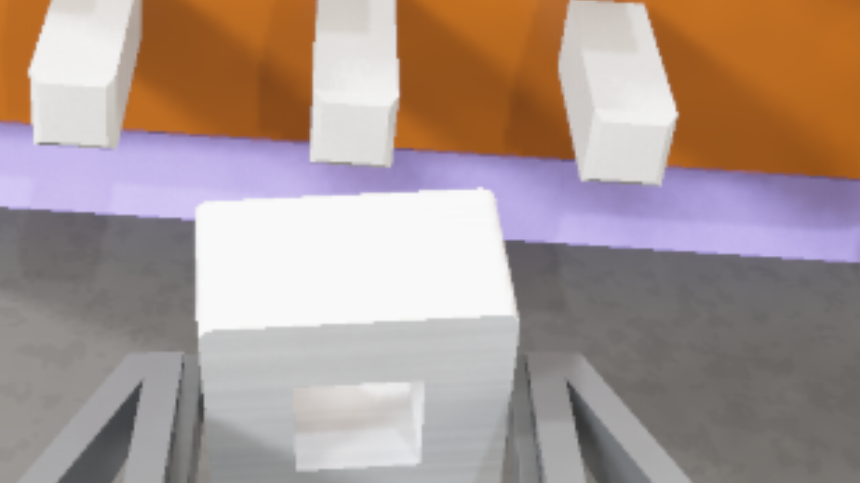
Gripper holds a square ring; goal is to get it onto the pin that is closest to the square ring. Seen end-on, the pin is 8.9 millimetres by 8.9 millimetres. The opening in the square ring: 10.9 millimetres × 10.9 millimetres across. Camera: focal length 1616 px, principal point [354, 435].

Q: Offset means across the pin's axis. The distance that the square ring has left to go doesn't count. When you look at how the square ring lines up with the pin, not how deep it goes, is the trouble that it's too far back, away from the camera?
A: No
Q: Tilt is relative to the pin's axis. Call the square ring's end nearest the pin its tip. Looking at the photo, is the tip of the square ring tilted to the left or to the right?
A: To the left.
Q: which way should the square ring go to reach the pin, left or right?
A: right
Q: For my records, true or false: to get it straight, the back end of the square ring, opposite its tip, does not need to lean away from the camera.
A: True
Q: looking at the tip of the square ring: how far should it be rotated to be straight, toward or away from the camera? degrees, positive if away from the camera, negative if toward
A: +10°
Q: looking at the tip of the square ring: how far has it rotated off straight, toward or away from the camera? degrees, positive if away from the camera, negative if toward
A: -10°
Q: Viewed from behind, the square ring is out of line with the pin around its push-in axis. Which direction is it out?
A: Counterclockwise
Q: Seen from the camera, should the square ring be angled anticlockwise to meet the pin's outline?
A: No
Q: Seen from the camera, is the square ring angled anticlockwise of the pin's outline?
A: Yes
